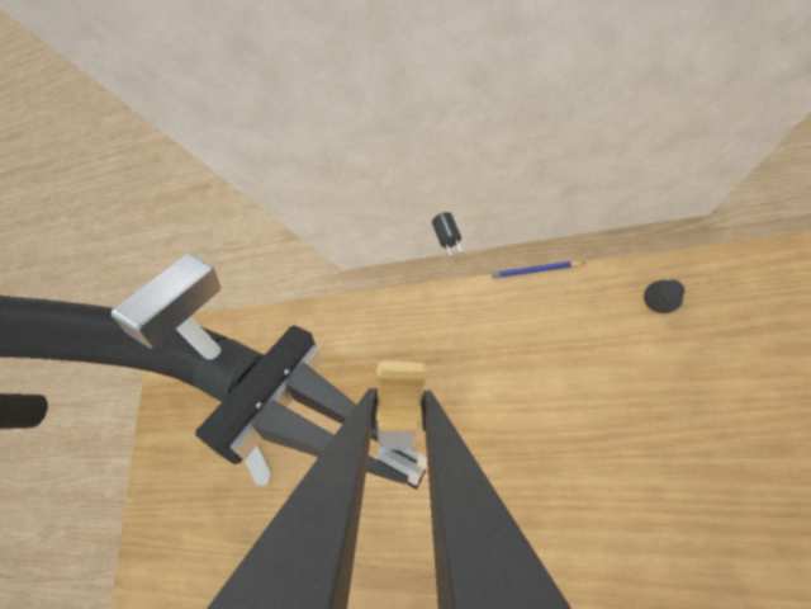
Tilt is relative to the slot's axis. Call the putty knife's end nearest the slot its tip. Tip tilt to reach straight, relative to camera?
2° toward the camera.

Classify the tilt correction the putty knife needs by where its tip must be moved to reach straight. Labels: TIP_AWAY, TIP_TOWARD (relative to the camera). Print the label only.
TIP_TOWARD

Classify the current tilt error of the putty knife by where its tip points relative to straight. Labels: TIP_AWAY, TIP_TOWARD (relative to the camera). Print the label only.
TIP_AWAY

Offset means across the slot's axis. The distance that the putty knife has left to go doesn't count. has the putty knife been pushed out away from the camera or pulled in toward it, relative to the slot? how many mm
pushed out away from the camera, 2.8 mm

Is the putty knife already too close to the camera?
No

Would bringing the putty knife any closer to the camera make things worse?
No

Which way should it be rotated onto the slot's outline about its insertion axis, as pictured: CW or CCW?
CW

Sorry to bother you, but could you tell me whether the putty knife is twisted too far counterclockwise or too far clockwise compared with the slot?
Counterclockwise

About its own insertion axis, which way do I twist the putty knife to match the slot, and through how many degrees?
Clockwise, through 27 degrees.

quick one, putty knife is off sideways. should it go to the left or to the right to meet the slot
to the right

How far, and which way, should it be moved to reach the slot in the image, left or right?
5.2 mm right
